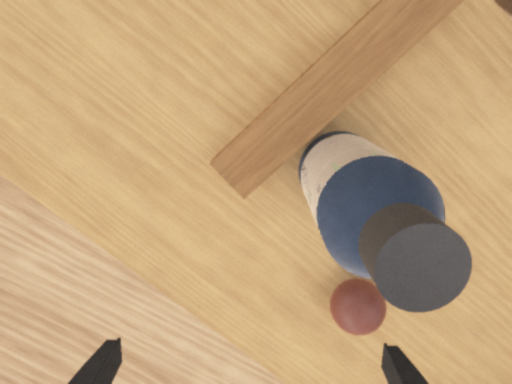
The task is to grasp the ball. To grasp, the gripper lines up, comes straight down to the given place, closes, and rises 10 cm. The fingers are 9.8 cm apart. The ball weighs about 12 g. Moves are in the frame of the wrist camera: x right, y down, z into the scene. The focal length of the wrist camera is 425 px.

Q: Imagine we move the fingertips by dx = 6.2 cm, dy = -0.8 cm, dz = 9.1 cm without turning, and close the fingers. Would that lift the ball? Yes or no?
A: No

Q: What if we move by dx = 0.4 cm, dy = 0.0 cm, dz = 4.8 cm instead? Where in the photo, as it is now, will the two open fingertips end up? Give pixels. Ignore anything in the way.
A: (160, 313) and (360, 317)

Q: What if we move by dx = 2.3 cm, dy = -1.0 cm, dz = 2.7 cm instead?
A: (192, 304) and (415, 308)
